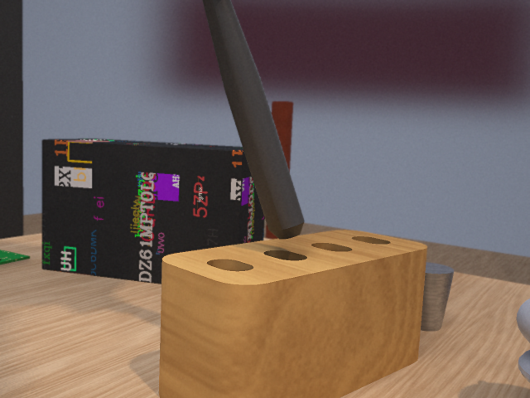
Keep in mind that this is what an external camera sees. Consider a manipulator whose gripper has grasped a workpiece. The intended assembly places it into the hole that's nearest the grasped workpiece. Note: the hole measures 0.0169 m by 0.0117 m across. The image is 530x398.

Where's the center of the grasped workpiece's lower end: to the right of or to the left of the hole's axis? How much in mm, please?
1.2 mm right

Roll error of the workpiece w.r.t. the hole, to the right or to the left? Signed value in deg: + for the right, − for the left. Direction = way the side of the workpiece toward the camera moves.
-11

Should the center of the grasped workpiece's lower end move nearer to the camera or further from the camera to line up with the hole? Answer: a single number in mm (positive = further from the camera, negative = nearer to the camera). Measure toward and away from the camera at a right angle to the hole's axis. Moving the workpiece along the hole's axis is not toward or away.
-1.4

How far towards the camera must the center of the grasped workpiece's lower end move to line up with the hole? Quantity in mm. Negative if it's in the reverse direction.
+1.4

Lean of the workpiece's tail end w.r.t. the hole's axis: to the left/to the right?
Left
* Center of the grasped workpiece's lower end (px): [289, 236]
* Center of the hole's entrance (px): [285, 255]
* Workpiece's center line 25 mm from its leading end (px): [268, 168]
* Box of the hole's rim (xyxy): [263, 250, 307, 260]
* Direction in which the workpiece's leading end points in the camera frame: [0.30, 0.95, 0.09]
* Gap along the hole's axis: 6.6 mm
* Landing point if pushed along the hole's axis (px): [288, 254]
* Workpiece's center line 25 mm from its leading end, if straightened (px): [293, 165]
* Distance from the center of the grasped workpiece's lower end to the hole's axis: 1.8 mm
